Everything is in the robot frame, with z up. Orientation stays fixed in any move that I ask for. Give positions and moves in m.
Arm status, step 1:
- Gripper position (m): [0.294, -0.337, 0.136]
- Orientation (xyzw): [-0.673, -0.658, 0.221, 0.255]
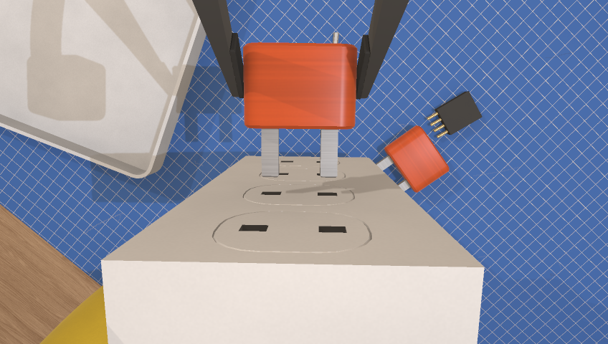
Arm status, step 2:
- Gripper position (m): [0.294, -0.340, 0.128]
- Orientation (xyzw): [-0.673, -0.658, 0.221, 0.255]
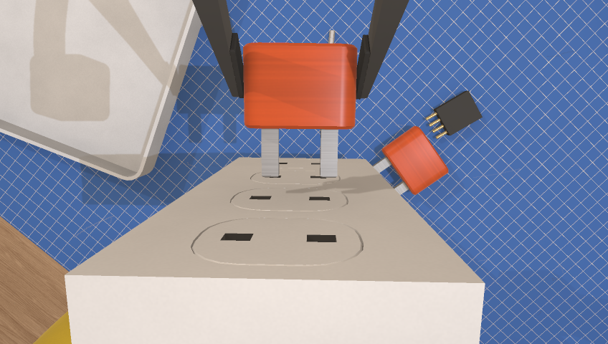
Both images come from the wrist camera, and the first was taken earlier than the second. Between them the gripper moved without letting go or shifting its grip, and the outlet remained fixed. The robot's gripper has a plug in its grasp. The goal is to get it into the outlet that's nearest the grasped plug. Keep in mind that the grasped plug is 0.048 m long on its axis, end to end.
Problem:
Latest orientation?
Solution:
[-0.673, -0.658, 0.221, 0.255]

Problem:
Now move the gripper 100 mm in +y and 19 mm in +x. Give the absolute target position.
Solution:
[0.313, -0.240, 0.128]
